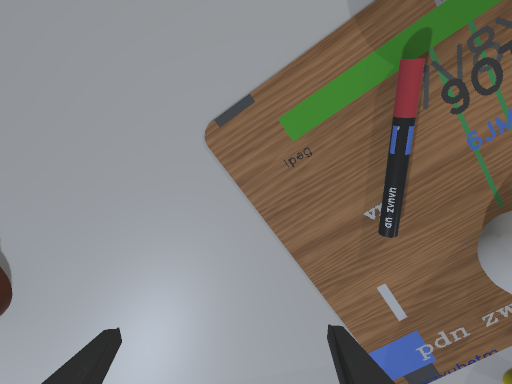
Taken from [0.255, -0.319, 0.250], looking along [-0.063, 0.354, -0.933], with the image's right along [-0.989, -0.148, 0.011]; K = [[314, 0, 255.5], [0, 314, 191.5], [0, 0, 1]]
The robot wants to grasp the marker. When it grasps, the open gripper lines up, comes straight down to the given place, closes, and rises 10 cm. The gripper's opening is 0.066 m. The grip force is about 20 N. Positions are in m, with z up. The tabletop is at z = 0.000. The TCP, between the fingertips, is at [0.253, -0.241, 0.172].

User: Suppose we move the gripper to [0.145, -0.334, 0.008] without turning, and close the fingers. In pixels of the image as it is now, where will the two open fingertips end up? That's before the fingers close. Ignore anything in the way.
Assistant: [361, 74] and [452, 73]

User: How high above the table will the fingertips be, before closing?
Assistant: 0.008 m

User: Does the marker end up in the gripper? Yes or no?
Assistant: Yes
